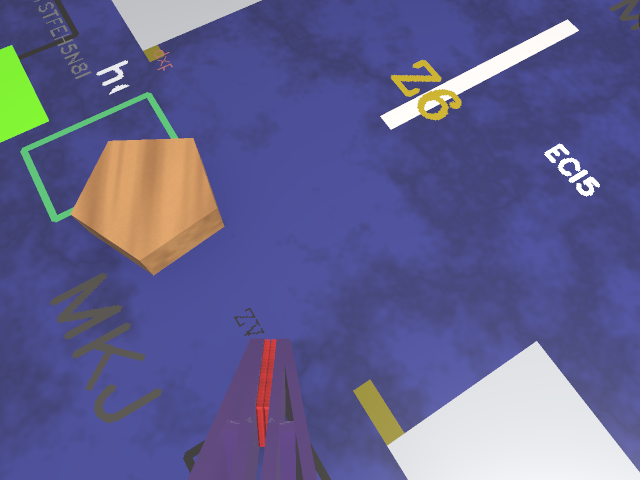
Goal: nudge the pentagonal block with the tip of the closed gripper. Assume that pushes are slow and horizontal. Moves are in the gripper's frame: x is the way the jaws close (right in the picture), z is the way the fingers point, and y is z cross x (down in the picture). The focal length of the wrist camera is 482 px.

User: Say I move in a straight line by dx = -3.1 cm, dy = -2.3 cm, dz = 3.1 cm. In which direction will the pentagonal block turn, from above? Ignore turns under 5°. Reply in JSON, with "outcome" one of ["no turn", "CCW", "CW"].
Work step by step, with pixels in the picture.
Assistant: The push goes from (271, 357) to (168, 219).
In the picture, it goes mostly up.
The center of mass is at (152, 200).
The push's line passes through the center of mass.
Pushing up, through the center of mass, slides it with almost no turn.
Answer: {"outcome": "no turn"}
